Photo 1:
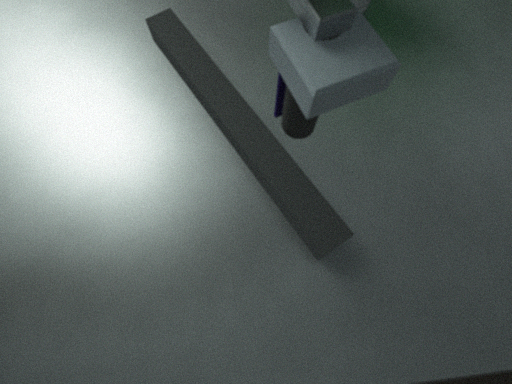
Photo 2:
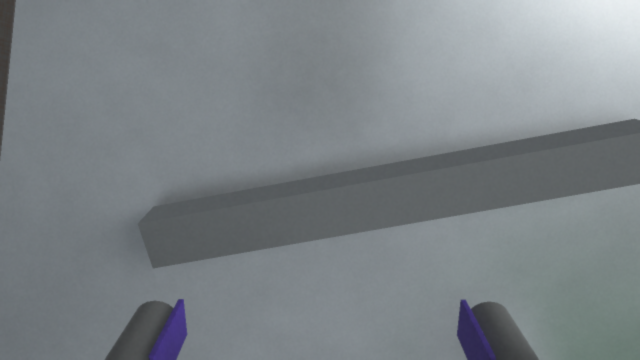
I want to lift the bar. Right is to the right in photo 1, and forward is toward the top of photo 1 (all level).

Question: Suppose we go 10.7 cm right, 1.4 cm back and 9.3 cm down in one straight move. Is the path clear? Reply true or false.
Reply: true
